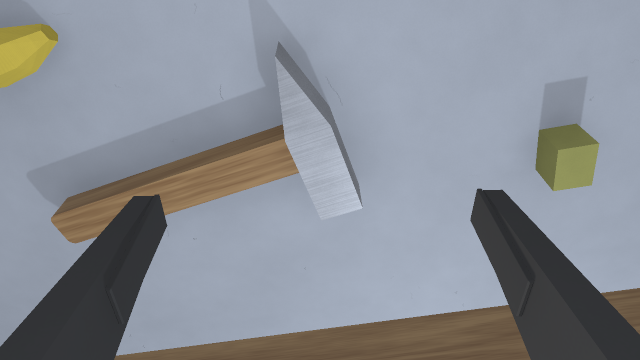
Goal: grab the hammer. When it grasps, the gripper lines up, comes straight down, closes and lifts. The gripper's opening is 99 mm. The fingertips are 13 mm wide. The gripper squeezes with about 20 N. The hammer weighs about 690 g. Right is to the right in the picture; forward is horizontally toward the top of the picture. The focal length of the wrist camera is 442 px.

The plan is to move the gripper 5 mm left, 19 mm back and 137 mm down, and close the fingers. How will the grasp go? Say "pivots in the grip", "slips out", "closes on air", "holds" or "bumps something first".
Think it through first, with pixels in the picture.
Open fingertips: (226, 99) and (390, 96)
Their height above the table: 19 mm
Way in: clear.
The fingers overlap it by 11 mm from their tips.
Width at the pads: 23 mm
Once gripped, the pads press on it about 15° from head-on.
Weight: about 690 g
Center of mass: (304, 151), 39 mm horizontally from the middle of where it's gripped
That's more twist than the pads can resist.
Answer: pivots in the grip

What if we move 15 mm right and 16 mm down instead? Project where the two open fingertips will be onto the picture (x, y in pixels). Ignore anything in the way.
(221, 181) and (502, 176)

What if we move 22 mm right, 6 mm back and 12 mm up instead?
(228, 249) and (553, 243)
